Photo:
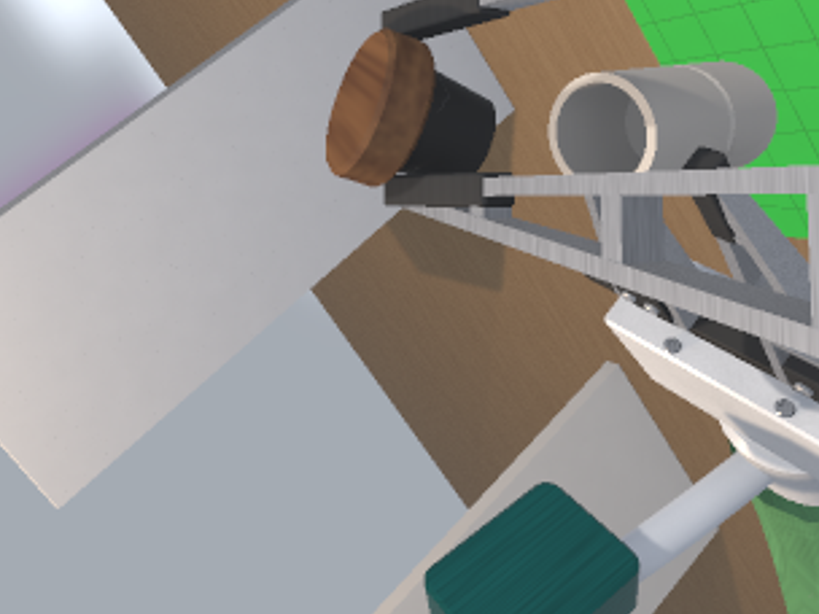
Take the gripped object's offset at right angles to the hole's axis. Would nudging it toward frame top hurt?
Yes
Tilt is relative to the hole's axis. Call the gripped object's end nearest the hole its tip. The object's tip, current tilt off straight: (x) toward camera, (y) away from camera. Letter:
x
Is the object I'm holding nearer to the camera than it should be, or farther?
It's farther than it should be.
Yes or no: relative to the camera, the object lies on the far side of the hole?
Yes
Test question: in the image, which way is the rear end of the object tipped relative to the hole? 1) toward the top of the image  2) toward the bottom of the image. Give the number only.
1
